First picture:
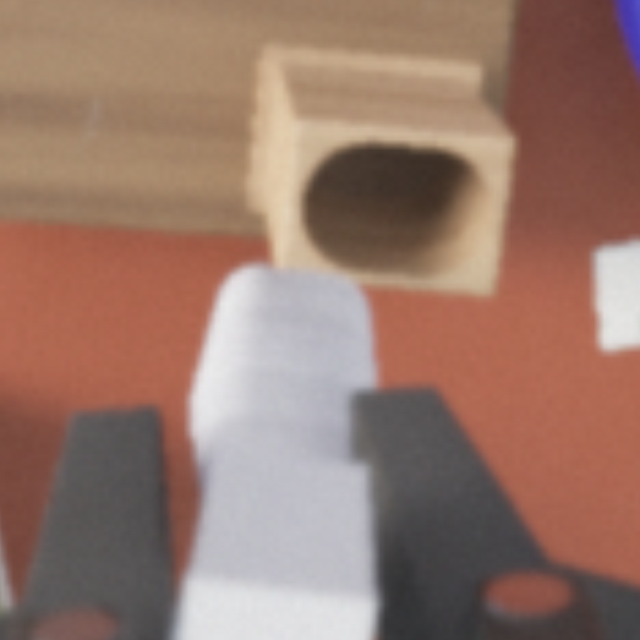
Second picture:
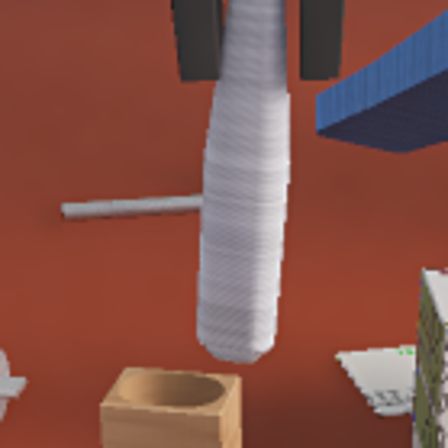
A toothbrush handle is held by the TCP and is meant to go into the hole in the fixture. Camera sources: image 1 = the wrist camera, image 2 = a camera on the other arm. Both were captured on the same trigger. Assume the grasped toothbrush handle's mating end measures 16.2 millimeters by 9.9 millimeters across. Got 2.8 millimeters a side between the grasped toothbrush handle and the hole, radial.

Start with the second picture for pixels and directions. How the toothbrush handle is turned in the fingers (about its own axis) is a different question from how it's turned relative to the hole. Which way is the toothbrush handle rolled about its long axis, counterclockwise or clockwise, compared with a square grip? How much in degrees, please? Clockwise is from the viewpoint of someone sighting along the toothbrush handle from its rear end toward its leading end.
Clockwise, 10°
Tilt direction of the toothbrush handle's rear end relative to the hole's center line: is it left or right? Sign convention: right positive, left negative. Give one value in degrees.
+4
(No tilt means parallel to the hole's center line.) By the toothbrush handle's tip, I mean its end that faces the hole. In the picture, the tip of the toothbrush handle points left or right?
left
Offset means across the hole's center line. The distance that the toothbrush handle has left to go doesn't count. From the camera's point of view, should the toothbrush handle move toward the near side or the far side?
Toward the near side.
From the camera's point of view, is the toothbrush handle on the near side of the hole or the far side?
The far side.
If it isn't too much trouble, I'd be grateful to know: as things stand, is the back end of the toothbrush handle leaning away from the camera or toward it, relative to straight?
Toward
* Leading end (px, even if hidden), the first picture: (294, 305)
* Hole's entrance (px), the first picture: (397, 210)
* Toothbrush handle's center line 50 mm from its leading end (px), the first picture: (283, 442)
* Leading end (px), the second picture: (234, 354)
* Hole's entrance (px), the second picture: (171, 389)
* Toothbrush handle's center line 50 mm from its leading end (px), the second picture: (249, 119)
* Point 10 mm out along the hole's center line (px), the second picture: (169, 343)
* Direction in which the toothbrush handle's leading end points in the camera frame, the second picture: [-0.08, 0.82, 0.57]
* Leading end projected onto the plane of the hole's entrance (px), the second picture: (234, 371)
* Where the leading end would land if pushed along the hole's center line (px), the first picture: (292, 294)
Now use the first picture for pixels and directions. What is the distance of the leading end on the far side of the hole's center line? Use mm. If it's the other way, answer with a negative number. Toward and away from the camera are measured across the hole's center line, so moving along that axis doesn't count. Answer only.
+5.9
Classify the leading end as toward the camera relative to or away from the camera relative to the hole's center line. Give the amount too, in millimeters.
Away, 5.9 mm
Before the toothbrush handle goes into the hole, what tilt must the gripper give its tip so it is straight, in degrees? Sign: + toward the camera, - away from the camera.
+7°
